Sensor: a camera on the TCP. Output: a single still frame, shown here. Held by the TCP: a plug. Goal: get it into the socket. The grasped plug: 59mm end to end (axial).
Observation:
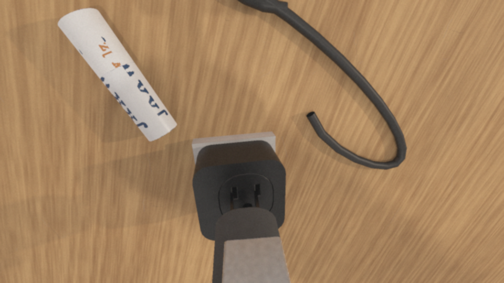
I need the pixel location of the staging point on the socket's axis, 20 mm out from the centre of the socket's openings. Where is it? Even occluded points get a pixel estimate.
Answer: (252, 226)
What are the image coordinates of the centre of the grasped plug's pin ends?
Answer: (244, 202)
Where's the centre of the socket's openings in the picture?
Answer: (246, 199)
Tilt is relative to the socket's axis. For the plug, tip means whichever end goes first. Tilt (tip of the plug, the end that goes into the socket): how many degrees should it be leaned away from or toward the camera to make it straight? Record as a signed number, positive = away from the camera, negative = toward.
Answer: 7.9°
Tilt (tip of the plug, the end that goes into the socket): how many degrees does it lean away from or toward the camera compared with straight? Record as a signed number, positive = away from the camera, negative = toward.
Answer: -7.9°
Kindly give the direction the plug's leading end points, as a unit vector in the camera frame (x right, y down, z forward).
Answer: [-0.10, -0.51, 0.86]
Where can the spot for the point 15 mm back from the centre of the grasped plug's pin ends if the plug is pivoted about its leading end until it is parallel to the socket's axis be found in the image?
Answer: (248, 222)
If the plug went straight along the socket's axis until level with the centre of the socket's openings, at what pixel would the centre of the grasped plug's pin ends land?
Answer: (243, 200)
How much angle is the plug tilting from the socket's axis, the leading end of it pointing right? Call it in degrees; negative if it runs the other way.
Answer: 4.7
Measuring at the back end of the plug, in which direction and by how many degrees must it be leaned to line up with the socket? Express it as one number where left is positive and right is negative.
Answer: -4.7°
